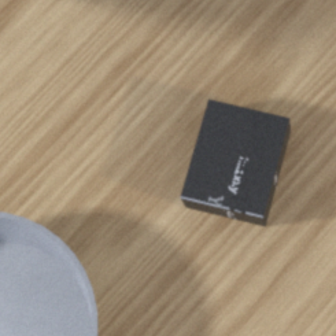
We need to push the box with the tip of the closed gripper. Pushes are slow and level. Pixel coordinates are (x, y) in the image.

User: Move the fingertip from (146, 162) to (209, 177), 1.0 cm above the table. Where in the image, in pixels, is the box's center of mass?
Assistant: (237, 163)

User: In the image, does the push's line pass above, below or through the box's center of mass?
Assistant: Below it

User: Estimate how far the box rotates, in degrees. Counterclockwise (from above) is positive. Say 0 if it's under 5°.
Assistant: 12
